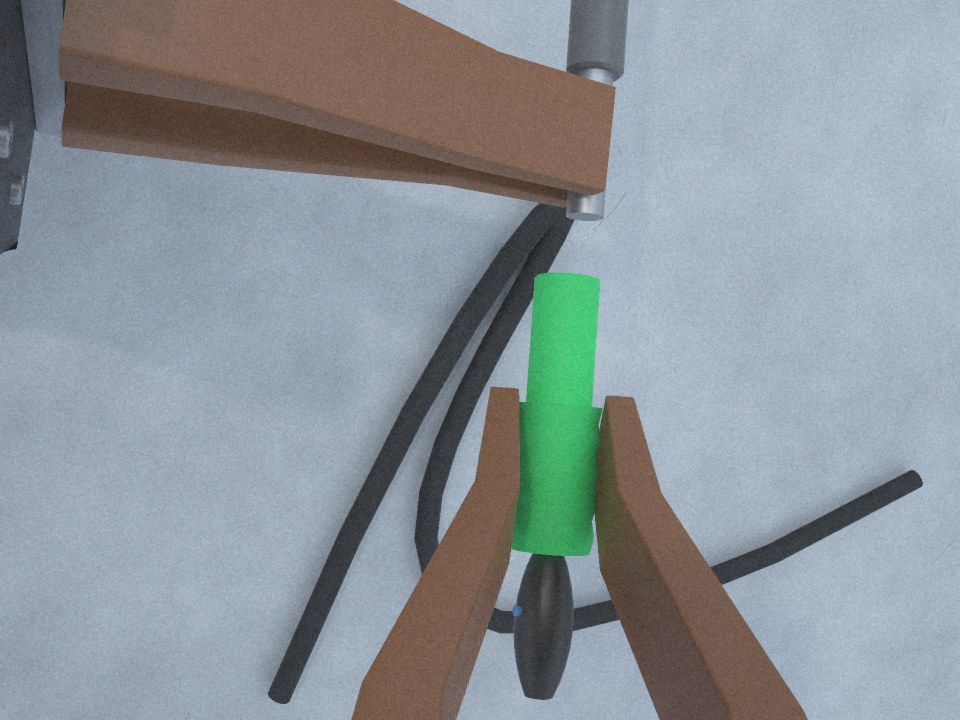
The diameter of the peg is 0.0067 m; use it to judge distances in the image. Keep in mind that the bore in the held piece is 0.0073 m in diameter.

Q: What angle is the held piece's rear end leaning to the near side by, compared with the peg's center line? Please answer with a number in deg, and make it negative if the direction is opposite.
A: 0
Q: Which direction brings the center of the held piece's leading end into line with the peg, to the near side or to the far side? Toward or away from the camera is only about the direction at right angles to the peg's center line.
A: Far side
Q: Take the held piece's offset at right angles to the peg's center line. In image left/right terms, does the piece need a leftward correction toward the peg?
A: No
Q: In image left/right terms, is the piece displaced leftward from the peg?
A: Yes
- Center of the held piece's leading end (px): (567,278)
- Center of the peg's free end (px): (584,216)
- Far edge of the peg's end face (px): (584,220)
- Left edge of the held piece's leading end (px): (534,275)
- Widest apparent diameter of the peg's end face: 38 px
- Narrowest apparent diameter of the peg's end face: 8 px
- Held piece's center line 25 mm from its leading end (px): (557,421)
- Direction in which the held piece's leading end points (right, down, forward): [0.08, -0.99, 0.07]
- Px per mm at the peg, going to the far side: 1.2
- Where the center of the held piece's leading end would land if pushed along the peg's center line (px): (572,211)
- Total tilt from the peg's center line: 0°
